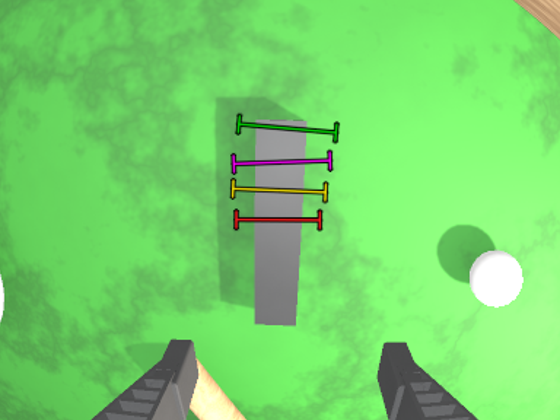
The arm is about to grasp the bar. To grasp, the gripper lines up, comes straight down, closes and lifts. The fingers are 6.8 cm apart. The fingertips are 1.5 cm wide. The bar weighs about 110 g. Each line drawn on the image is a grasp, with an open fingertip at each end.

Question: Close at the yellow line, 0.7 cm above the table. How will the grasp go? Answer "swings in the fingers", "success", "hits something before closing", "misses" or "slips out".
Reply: success
